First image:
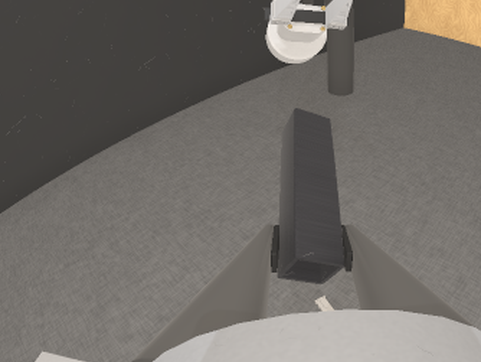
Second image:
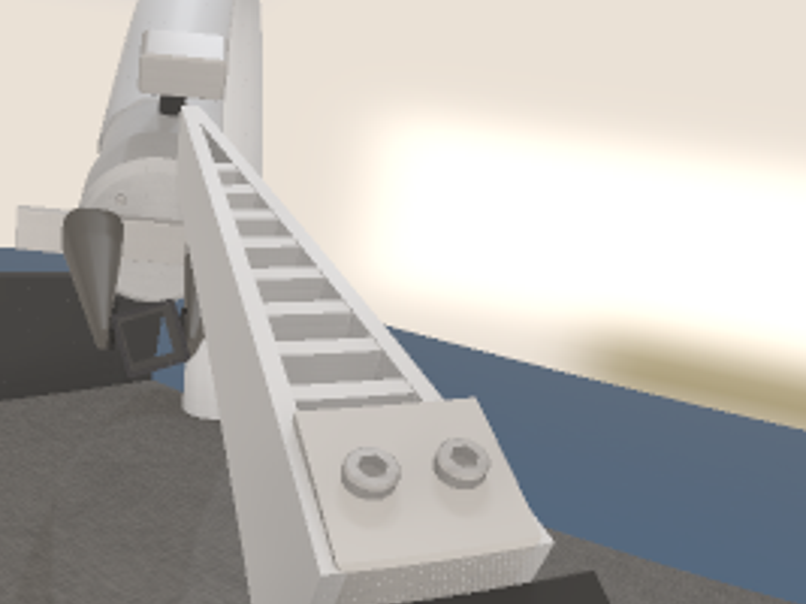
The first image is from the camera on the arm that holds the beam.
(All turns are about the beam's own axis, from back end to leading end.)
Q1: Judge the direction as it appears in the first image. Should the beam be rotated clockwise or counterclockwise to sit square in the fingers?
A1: counterclockwise
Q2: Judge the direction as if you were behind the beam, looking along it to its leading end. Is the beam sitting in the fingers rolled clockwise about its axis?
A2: yes
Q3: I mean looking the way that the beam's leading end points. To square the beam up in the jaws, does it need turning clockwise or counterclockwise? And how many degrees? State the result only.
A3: counterclockwise, 22°
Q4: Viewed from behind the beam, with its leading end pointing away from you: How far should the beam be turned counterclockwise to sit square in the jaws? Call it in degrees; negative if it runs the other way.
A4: +22
